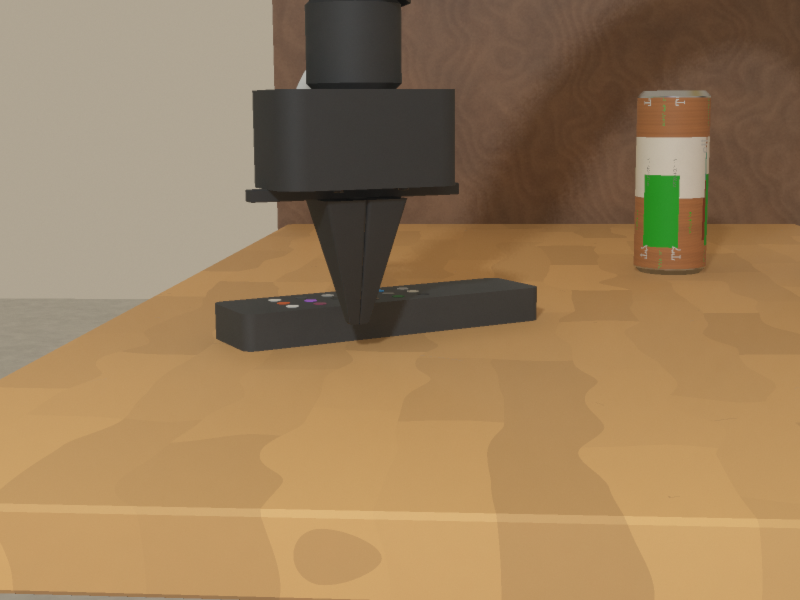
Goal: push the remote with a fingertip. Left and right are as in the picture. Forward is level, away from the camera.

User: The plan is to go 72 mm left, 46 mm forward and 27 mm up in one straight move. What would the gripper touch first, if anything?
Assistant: Nothing
